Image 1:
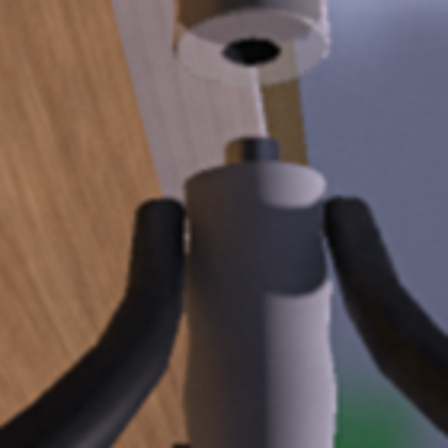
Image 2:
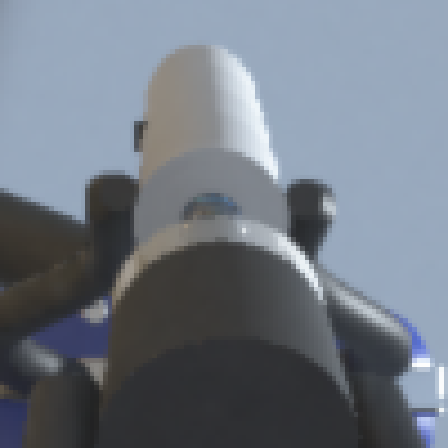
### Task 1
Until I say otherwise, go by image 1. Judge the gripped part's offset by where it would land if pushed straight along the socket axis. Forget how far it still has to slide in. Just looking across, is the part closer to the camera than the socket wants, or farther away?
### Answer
farther away
